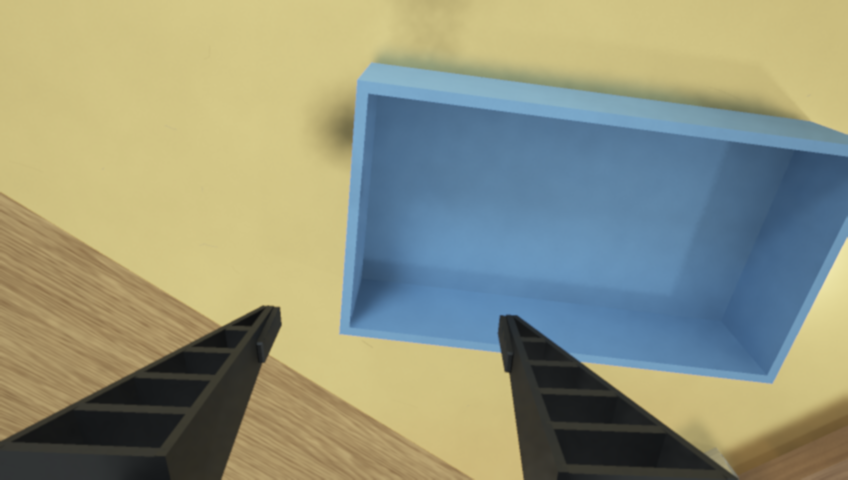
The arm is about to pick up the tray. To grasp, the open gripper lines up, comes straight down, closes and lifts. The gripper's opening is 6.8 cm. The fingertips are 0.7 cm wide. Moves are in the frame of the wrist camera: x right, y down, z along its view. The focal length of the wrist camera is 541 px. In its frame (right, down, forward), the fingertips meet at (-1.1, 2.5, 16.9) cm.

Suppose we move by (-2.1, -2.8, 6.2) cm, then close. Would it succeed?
Yes.

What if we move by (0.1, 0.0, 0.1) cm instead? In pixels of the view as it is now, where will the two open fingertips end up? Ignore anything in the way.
(284, 315) and (500, 323)

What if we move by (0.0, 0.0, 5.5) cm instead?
(316, 298) and (480, 304)

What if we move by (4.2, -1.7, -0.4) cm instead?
(413, 260) and (636, 269)

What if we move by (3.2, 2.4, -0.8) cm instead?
(380, 399) and (608, 408)

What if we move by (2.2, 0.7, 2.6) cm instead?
(361, 325) and (549, 333)

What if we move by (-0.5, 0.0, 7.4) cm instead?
(314, 292) and (465, 298)

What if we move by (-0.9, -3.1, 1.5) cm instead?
(267, 217) and (466, 225)

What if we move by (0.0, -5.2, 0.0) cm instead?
(281, 150) and (498, 159)
